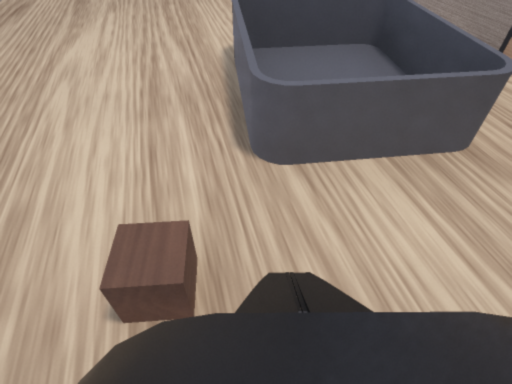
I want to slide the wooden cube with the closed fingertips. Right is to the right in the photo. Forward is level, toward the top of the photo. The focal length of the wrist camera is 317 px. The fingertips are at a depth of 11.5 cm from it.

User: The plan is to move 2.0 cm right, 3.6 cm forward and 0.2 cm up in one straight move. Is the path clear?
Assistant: Yes

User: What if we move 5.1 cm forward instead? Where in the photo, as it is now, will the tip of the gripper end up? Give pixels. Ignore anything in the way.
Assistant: [281, 194]

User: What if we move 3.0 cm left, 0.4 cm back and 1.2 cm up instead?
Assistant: [201, 287]

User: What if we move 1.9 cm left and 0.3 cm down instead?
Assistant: [236, 298]

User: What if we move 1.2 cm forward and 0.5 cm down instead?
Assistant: [285, 271]
